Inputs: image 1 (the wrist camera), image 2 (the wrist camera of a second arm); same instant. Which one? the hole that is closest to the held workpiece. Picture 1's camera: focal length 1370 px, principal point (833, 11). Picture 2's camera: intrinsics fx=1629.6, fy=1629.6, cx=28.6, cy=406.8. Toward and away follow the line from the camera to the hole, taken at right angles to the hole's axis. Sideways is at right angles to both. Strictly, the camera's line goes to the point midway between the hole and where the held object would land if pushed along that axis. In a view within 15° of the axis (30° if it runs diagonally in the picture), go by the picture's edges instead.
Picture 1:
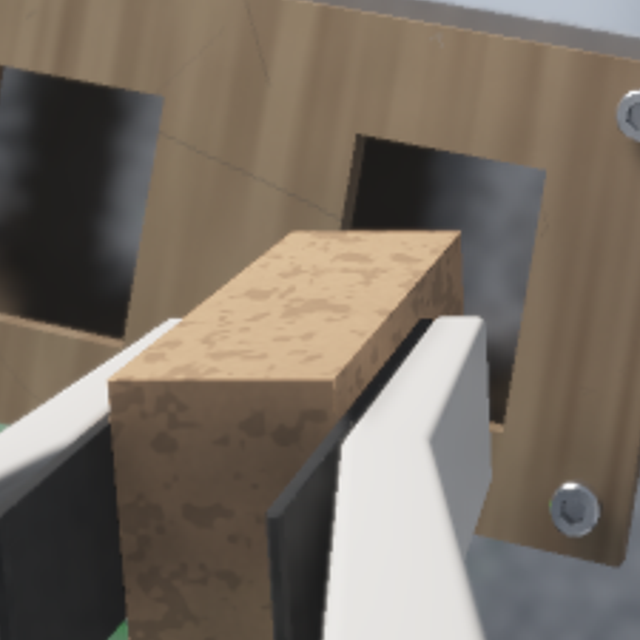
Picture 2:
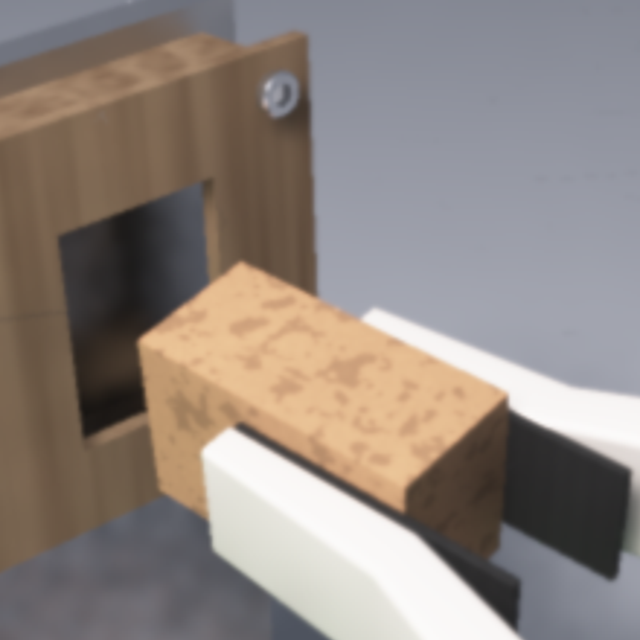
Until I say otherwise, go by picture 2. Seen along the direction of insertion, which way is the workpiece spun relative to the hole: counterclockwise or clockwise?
It's spun counterclockwise.
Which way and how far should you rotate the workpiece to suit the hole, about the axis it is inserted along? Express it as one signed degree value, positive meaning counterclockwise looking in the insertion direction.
-9°
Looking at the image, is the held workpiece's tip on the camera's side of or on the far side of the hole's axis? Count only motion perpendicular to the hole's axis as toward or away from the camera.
far side
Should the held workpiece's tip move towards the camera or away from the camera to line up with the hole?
towards
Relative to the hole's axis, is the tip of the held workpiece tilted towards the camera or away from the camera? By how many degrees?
towards, 13°
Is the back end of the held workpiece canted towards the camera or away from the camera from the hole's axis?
away
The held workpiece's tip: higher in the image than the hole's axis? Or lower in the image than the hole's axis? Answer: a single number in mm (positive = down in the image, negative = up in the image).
3
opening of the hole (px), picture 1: (428, 281)
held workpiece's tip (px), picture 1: (382, 343)
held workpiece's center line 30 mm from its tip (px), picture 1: (261, 489)
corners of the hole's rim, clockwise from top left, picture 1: (356, 133), (546, 170), (502, 433), (313, 390)
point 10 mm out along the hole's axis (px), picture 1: (385, 299)
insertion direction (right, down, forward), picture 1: [0.14, 0.02, 0.99]
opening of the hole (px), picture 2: (148, 316)
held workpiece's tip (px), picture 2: (199, 378)
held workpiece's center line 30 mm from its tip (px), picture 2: (410, 495)
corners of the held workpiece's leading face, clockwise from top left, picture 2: (137, 340), (241, 261), (253, 411), (159, 489)
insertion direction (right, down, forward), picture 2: [-0.53, -0.37, 0.76]
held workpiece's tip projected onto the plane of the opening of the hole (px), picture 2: (152, 350)
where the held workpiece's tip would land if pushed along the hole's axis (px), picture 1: (422, 324)
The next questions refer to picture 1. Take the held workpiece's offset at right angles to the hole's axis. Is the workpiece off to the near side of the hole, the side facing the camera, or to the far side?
far
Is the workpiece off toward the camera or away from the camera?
away from the camera
